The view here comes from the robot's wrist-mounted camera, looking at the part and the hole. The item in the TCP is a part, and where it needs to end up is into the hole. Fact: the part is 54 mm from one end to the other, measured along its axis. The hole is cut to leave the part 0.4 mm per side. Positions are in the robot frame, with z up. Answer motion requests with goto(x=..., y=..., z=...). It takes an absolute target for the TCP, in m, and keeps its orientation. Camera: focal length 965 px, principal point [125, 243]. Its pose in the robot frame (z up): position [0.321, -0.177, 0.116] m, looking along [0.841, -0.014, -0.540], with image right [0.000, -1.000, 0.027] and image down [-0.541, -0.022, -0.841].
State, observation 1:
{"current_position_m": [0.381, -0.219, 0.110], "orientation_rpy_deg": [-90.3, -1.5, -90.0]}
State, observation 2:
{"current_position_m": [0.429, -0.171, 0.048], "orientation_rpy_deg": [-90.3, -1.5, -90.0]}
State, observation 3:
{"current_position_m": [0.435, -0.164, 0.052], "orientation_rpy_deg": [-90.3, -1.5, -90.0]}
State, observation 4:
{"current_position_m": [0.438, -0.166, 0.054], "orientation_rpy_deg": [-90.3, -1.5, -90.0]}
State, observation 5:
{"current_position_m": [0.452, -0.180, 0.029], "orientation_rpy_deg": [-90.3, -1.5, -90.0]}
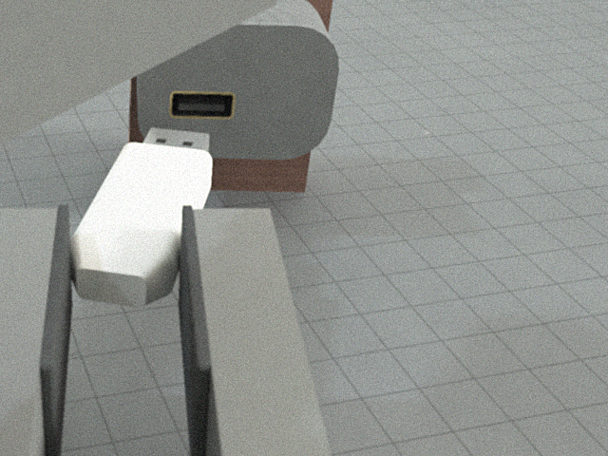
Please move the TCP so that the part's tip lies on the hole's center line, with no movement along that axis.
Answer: goto(x=0.452, y=-0.185, z=0.032)

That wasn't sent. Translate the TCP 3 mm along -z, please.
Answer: goto(x=0.452, y=-0.180, z=0.026)

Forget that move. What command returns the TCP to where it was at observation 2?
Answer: goto(x=0.429, y=-0.171, z=0.048)
